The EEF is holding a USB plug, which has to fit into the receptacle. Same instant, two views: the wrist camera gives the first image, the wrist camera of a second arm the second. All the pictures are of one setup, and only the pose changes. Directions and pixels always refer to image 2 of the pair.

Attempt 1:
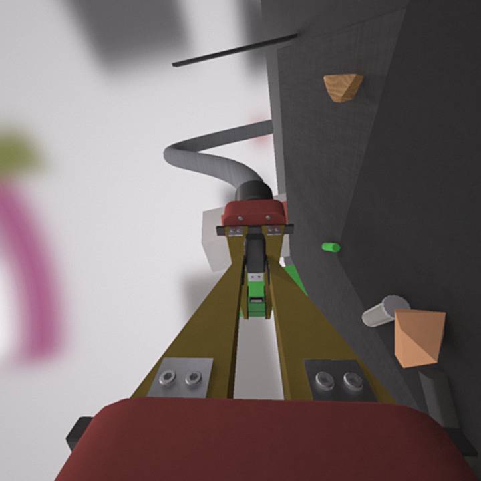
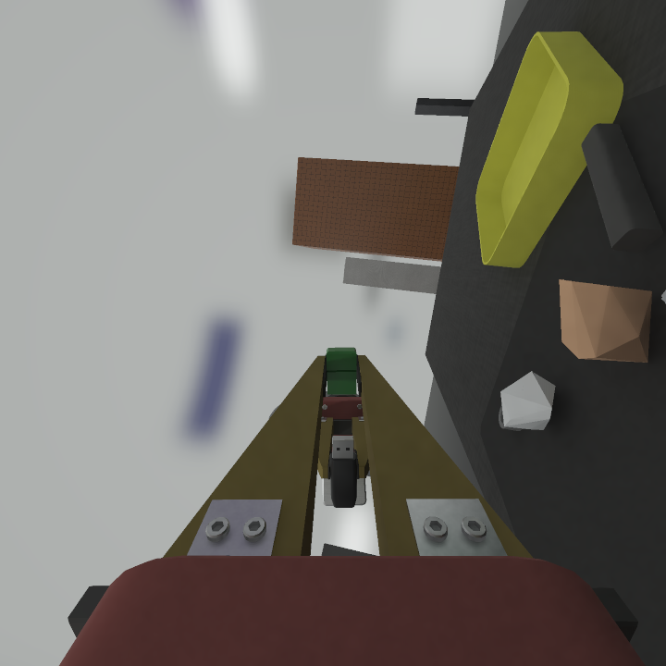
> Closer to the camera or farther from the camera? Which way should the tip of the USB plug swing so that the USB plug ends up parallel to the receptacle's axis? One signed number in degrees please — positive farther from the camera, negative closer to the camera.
0
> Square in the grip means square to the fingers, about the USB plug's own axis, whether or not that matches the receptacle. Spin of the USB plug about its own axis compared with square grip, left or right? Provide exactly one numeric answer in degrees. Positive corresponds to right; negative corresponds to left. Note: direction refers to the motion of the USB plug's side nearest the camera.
0
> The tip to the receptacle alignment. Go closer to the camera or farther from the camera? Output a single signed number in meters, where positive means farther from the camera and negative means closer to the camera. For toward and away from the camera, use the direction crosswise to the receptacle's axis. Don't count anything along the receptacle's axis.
0.0000
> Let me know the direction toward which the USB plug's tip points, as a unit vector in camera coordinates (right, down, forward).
[-0.02, -0.96, -0.28]

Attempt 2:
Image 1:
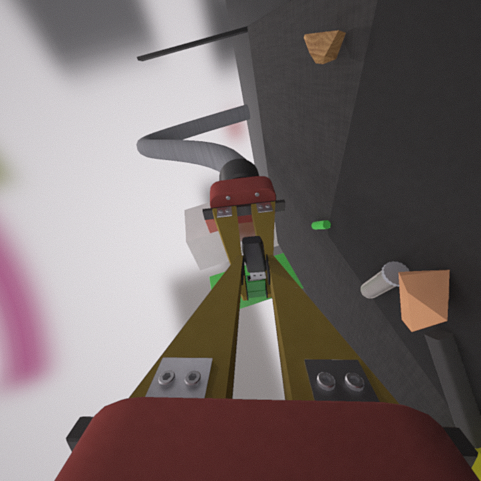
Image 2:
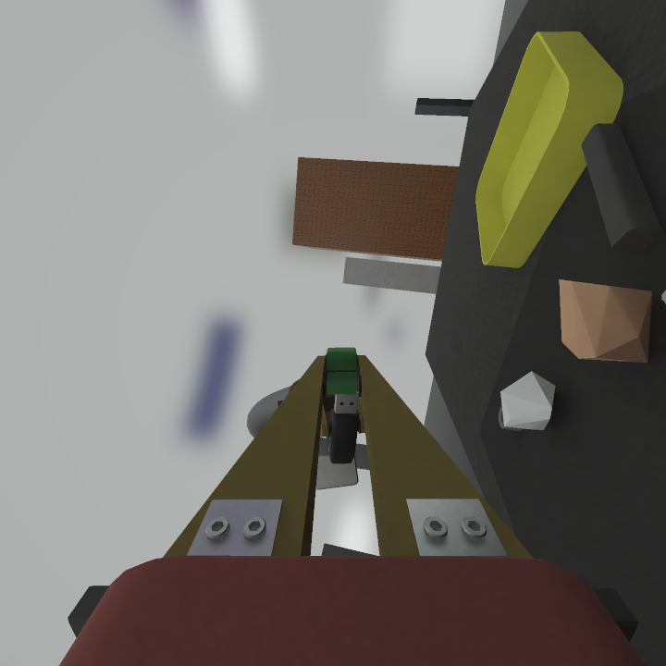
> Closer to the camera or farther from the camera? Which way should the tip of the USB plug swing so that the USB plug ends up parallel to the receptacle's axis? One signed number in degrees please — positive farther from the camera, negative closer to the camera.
5
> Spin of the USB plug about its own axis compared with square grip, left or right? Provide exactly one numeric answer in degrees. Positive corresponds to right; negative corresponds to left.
0
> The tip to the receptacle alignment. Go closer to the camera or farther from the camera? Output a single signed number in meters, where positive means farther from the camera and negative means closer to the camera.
-0.0002
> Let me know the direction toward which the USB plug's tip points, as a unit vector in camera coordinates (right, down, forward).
[0.06, -0.93, -0.35]

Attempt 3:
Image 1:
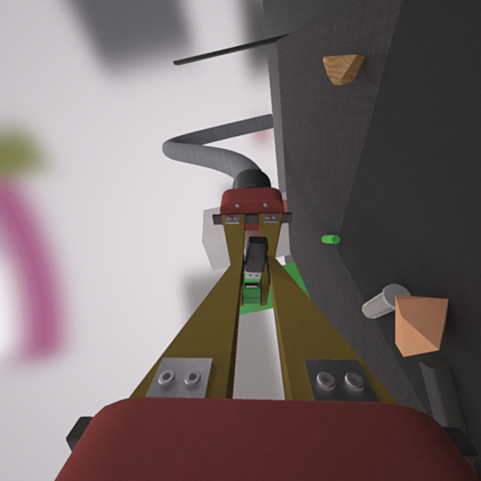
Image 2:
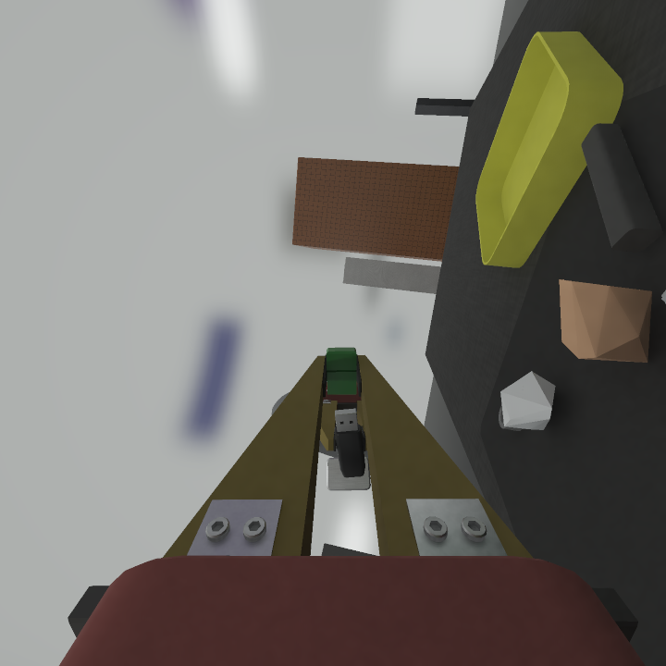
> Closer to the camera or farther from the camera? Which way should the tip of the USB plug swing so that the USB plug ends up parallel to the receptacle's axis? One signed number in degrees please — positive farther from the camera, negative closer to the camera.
7
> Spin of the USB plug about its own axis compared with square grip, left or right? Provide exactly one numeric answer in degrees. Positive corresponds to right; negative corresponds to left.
0
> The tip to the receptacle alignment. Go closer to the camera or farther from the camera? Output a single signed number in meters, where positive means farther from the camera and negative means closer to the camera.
-0.0017
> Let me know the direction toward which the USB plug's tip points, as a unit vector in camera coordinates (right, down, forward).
[-0.12, -0.91, -0.38]

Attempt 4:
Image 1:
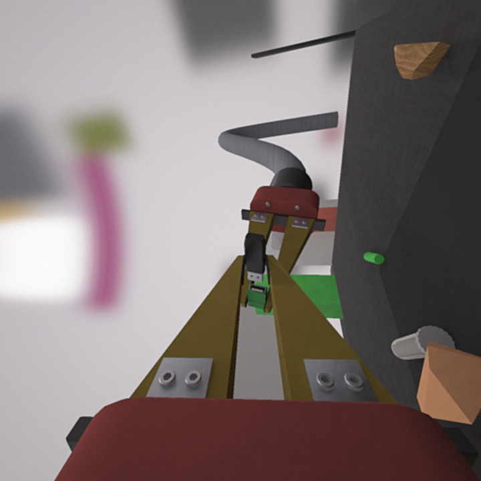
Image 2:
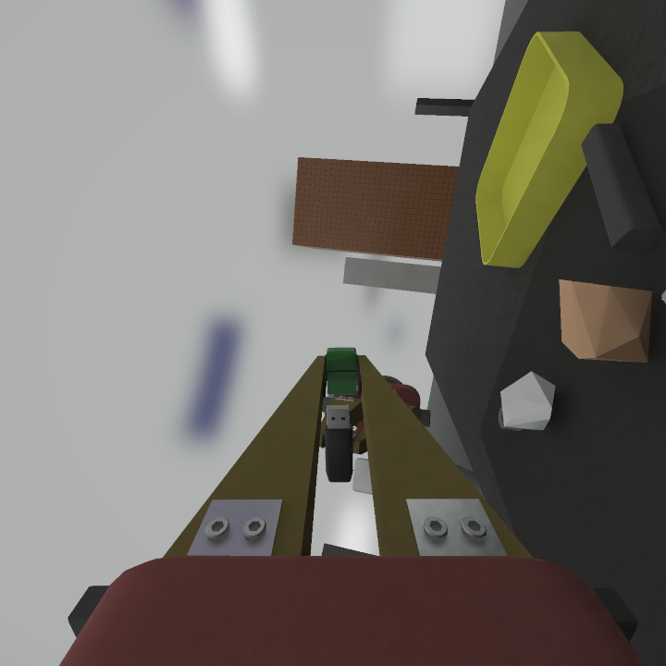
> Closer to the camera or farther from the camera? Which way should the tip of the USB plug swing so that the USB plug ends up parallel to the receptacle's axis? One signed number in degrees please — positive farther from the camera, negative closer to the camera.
0
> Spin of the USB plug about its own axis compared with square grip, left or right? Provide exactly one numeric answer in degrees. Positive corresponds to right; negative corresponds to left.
17
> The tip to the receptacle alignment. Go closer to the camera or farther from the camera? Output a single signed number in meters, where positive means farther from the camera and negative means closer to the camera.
0.0034
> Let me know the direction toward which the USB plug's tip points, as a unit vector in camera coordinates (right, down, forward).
[-0.03, -0.96, -0.28]

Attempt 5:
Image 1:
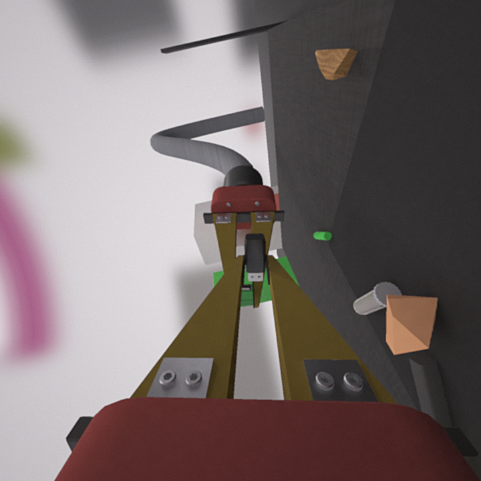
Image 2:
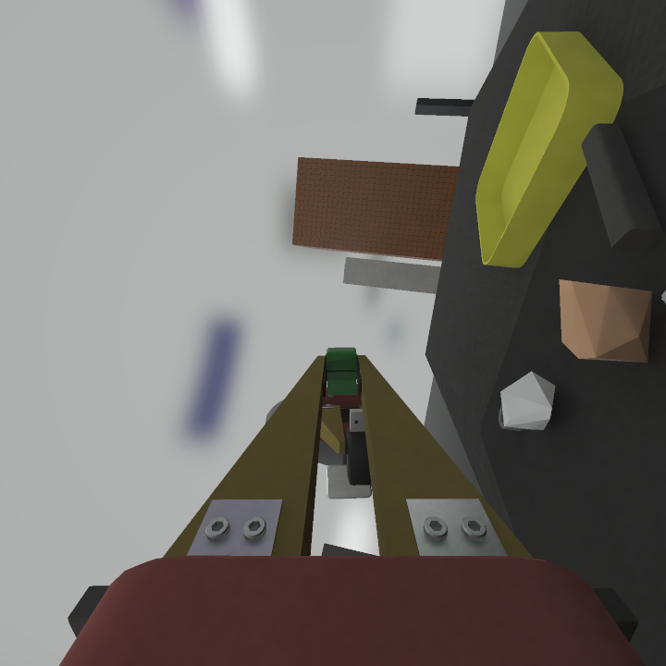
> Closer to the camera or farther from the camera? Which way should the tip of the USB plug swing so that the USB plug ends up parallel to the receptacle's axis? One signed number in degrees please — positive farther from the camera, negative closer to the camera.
-2
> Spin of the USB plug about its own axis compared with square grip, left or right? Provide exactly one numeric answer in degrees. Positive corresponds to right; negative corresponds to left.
0
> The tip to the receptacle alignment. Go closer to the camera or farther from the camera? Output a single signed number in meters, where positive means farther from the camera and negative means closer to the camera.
-0.0009
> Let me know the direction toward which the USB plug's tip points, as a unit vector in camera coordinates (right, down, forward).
[-0.01, -0.97, -0.25]

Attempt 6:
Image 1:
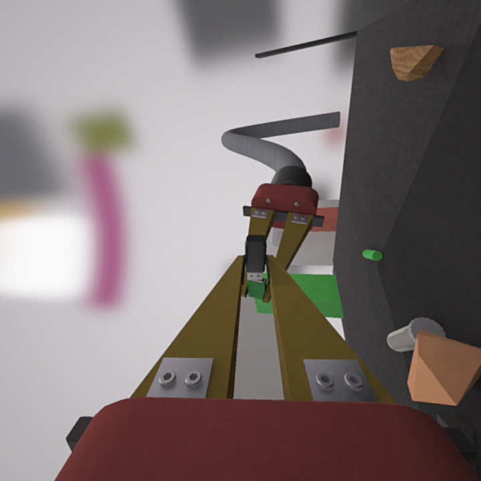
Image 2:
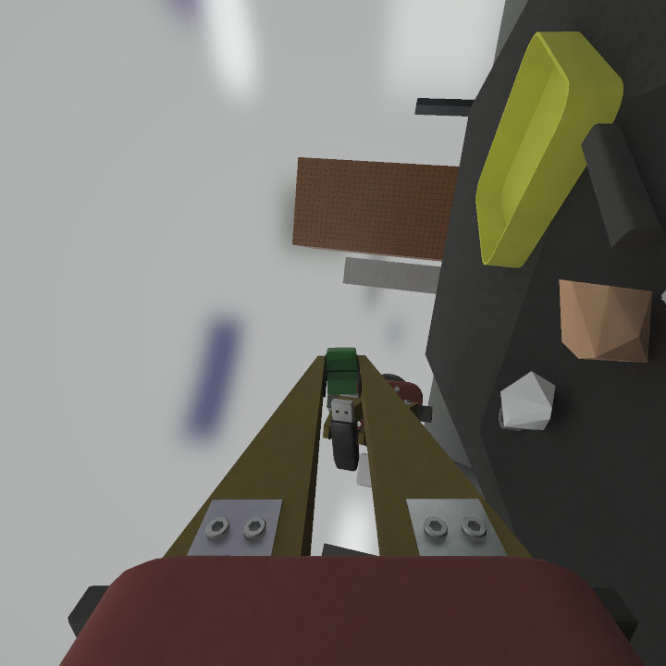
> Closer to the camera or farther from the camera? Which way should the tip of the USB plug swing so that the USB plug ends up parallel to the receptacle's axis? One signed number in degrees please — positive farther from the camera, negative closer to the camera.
3
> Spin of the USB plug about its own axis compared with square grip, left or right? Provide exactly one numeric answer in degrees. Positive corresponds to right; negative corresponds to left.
0
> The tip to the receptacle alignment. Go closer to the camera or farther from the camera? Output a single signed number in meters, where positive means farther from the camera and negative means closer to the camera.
-0.0063
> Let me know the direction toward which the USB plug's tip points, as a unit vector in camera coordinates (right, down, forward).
[-0.07, -0.94, -0.33]
